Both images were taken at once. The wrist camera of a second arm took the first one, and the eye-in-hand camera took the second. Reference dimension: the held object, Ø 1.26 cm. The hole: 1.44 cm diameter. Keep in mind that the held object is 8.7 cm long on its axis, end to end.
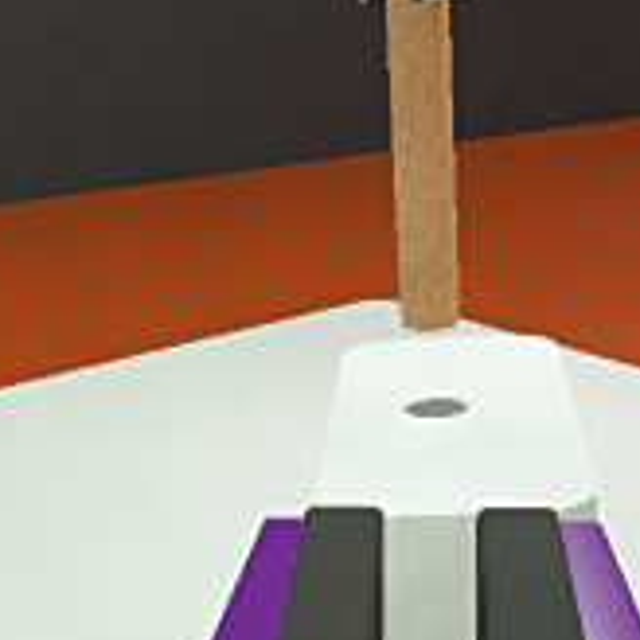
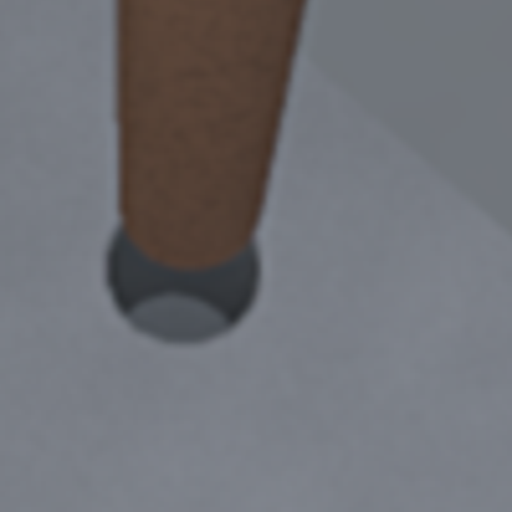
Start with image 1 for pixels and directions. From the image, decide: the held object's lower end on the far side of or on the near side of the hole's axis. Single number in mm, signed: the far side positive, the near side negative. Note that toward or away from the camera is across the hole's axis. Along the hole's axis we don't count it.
0

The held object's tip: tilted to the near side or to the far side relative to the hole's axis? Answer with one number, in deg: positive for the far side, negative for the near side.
0

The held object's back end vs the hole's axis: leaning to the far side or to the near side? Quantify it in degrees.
0 degrees

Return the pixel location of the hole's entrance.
(436, 406)

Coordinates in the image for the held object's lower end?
(430, 323)

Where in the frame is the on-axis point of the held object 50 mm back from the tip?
(420, 90)

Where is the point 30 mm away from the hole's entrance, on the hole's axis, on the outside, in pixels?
(430, 275)

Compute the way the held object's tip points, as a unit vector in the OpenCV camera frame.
[0.07, 0.94, 0.33]

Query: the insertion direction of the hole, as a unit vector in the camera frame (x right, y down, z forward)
[0.07, 0.94, 0.33]

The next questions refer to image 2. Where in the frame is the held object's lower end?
(190, 198)

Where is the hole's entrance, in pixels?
(183, 267)

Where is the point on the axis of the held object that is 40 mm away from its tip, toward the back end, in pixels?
(208, 23)

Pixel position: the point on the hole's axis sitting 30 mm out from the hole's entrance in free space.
(194, 167)

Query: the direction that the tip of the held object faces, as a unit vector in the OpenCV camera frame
[-0.02, 0.30, 0.96]

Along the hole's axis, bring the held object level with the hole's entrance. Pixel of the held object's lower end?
(183, 260)

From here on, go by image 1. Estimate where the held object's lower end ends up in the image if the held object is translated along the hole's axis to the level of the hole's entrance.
(433, 407)

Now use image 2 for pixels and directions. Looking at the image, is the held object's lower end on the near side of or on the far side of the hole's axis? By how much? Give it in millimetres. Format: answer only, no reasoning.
far side, 1 mm

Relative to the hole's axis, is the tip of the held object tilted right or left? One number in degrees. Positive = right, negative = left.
0
